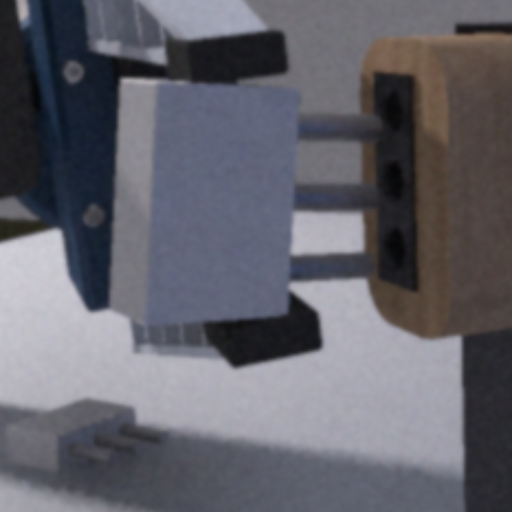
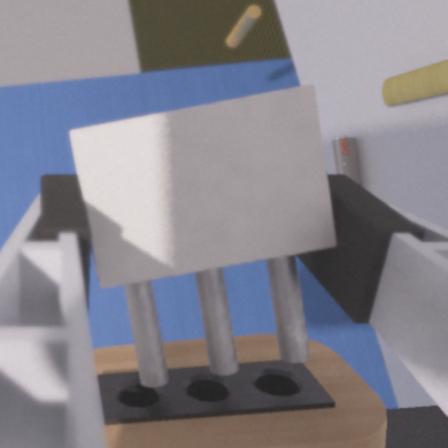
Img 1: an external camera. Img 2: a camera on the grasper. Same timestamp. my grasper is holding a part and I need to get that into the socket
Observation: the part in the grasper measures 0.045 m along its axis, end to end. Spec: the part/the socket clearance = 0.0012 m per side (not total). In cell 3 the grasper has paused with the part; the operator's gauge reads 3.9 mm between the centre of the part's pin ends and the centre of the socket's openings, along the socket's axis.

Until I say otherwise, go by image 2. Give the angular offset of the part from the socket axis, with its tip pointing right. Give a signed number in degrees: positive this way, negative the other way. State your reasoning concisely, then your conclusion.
Tip at (224, 369)
30 mm back along its center line: (196, 197)
If it were straight, that would be at (222, 200)
The difference has a component of 25.6 px left
At about 6.45 px/mm, that's 25.6 / 6.45 = 4.0 mm
Its back end leans asin(4.0 / 30) = 8° that way, so its tip points right
So: 8
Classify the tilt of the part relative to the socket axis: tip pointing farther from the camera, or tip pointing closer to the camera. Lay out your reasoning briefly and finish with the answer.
If it were straight, the part would be seen about 59° from end-on
It's seen about 65° from end-on
Its back end leans 65 - 59 = 6° farther from the camera, so its tip points closer to the camera
So: Closer
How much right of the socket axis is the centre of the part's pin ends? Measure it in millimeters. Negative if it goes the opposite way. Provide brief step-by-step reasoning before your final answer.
Tip at (224, 369), socket at (207, 387)
Gap along the axis ≈ 3.9 mm
Pushed straight in, it lands at (224, 389)
Its miss has a component of 17.5 px right
Scale that way ≈ 6.04 px/mm
Offset = 17.5 / 6.04 = 2.9 mm
So: 2.9
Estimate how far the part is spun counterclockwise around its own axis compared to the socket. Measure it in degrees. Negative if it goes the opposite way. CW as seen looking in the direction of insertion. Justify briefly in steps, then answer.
Across its tip, its midline runs from (142, 382) to (307, 354)
Matched to the socket, that would run from (142, 382) to (307, 354)
So it's rolled about 0°
So: 0
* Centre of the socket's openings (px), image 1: (392, 180)
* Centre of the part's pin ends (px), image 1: (370, 197)
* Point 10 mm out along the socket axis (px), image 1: (340, 185)
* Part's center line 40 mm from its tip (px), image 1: (160, 199)
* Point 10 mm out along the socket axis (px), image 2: (206, 335)
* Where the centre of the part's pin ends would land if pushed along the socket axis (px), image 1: (390, 195)
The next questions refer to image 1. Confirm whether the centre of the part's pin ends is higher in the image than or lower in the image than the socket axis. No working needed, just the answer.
Lower
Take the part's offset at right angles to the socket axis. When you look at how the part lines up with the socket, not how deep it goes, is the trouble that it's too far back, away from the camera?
Yes
